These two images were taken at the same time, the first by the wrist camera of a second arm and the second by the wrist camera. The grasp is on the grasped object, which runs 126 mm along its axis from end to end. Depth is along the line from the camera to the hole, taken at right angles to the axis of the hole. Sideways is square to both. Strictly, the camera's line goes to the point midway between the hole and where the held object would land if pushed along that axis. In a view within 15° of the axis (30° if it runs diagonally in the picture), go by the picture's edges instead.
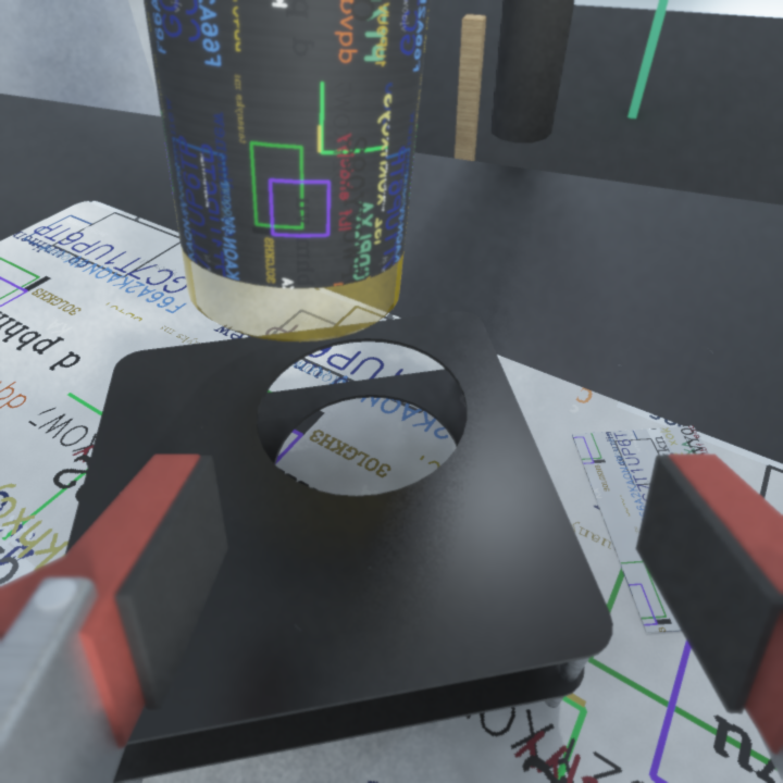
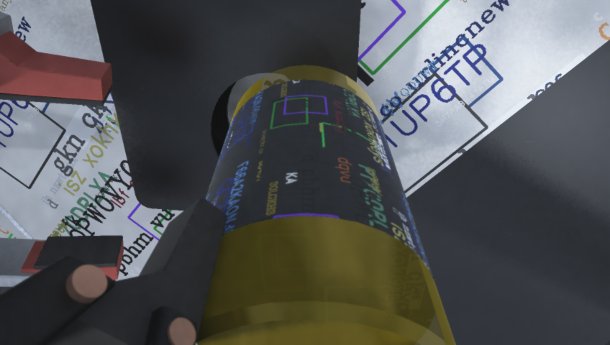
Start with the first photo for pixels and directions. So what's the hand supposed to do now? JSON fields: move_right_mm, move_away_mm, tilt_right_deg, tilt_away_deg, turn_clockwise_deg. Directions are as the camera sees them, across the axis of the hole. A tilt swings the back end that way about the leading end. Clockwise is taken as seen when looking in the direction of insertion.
{"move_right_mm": 15.6, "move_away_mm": -22.5, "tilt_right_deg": -8, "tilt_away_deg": -7, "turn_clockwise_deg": 0}
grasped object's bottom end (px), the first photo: (296, 289)
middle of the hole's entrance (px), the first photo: (362, 406)
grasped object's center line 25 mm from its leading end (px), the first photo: (295, 210)
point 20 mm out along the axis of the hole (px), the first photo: (358, 362)
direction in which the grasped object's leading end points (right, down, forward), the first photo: [-0.09, 0.79, 0.61]
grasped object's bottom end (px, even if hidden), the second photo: (305, 135)
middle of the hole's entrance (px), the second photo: (272, 137)
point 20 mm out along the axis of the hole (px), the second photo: (264, 152)
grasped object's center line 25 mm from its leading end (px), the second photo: (305, 166)
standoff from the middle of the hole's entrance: 33.7 mm
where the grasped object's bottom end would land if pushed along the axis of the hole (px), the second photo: (313, 111)
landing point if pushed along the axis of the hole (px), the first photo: (310, 367)

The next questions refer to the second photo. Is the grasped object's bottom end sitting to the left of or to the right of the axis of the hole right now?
right

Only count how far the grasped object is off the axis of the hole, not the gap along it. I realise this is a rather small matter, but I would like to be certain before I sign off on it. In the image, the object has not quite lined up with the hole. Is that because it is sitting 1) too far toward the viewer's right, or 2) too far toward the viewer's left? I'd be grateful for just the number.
1
